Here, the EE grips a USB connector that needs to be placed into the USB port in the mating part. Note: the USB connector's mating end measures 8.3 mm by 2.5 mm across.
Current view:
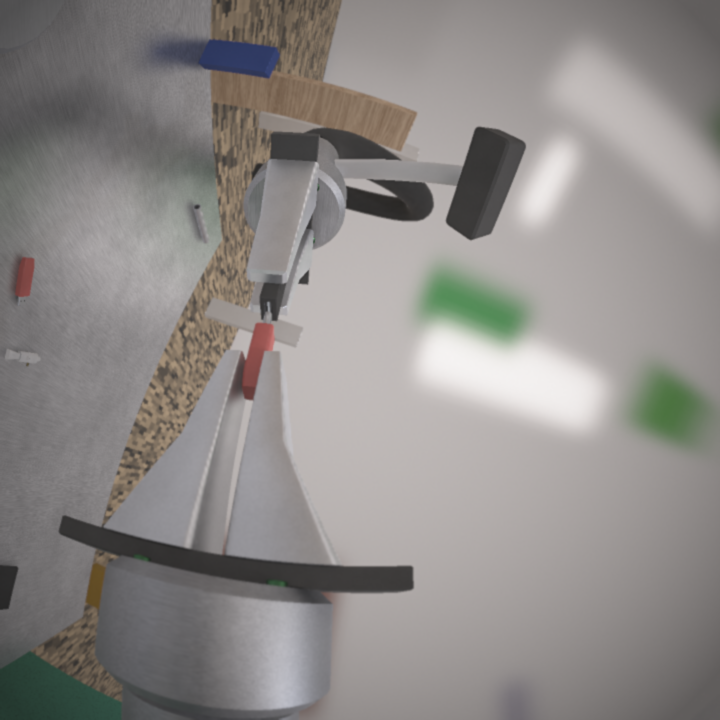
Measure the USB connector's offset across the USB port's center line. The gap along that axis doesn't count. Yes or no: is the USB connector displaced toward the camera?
No
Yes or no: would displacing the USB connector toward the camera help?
Yes
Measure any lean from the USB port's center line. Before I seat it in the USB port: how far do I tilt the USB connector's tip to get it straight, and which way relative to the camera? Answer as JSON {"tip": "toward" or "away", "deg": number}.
{"tip": "away", "deg": 2}
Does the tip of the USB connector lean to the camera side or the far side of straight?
It leans to the camera side, by 2°.
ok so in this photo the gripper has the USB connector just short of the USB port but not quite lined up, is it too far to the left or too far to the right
too far to the right
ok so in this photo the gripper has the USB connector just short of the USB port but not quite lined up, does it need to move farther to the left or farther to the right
farther to the left
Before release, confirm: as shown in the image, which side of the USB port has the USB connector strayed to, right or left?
Right
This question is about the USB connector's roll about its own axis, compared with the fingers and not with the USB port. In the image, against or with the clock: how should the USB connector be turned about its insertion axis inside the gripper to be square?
against the clock
